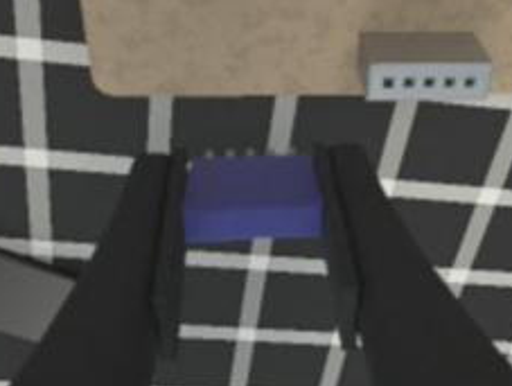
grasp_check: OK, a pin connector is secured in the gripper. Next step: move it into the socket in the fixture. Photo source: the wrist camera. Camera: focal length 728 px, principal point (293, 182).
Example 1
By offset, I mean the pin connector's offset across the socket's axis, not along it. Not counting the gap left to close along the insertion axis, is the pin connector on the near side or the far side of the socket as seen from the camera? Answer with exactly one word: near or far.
far

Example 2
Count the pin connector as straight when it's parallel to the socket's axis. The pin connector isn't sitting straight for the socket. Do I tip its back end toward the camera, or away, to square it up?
Away

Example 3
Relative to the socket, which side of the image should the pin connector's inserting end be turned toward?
Right

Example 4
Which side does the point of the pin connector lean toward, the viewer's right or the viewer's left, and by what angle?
The viewer's left, 4°

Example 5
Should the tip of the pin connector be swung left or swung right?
It should be swung right.

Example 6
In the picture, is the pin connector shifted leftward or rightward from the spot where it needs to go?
It's shifted leftward.
